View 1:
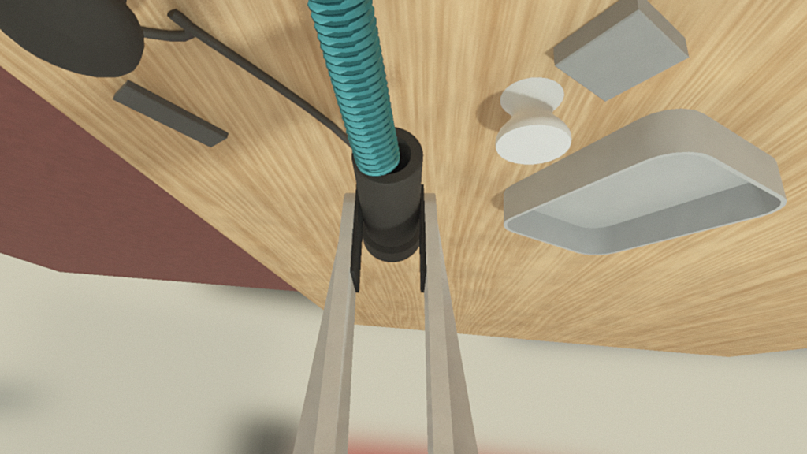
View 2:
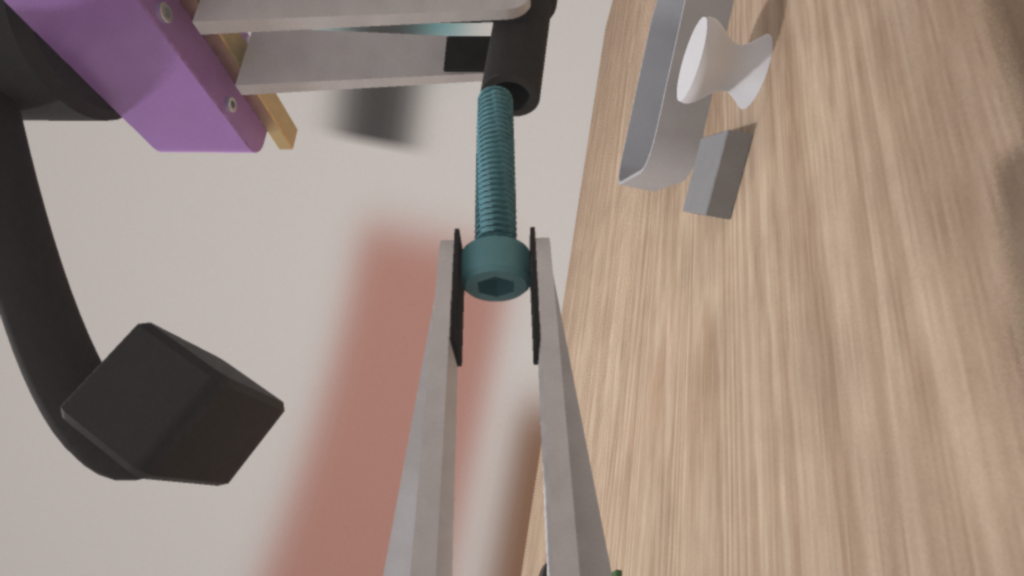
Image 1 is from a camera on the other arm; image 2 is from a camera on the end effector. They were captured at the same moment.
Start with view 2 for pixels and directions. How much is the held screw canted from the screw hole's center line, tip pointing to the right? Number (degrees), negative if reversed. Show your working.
Tip at [495, 99]
50 mm back along its center line: [495, 251]
If it were straight, that would be at [467, 262]
The difference has a component of 26.0 px to the right
At about 4.31 px/mm, that's 26.0 / 4.31 = 6.0 mm
Its rear end leans asin(6.0 / 50) = 7° that way, so its tip points to the left
Answer: -7
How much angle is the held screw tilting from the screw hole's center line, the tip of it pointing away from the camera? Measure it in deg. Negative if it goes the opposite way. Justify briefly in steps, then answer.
If it were straight, the held screw would be seen about 48° from end-on
It's seen about 41° from end-on
Its rear end leans 48 - 41 = 7° nearer to the camera, so its tip points further from the camera
Answer: +7
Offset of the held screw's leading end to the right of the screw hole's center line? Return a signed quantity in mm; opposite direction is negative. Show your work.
Tip at [495, 99], screw hole at [510, 96]
Gap along the axis ≈ 3.1 mm
Pushed straight in, it lands at [496, 90]
Its miss has a component of 14.2 px to the left
Scale that way ≈ 3.61 px/mm
Offset = 14.2 / 3.61 = 3.9 mm
Answer: -3.9
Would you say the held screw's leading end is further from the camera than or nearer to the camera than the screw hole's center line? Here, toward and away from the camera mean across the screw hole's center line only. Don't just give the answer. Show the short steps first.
View 2: tip at [495, 99], screw hole at [510, 96]
View 1: tip at [378, 159], screw hole at [387, 154]
Let g be the gap along the axis, d the offset away from view 2's camera, and s the offset to the right in view 2
s ≈ -3.9 mm
In view 2 it looks 1.3 mm out along the axis: 0.74 g + 0.68 d + 0.01 s = 1.3
In view 1 it looks -2.1 mm across the axis (right is positive): 0.98 d + 0.22 s = -2.1
Solving: g = 3.0 mm, d = -1.3 mm
Answer: Nearer
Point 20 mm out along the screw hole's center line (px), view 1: [383, 92]
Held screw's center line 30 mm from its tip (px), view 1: [348, 34]
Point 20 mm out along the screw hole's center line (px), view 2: [501, 155]
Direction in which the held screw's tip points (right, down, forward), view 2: [-0.02, -0.87, 0.50]
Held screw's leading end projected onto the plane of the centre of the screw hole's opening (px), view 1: [378, 167]
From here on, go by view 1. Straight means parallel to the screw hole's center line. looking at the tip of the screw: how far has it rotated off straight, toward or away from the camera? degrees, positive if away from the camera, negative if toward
-9°
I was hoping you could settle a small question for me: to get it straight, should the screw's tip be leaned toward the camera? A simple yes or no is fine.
No
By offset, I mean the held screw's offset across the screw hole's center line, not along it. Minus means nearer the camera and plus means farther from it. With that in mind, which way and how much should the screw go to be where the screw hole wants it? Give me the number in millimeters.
+3.5 mm
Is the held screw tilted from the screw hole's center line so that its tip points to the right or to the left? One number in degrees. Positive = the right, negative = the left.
+6
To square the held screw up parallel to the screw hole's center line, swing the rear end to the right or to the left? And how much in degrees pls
Right, 6 deg
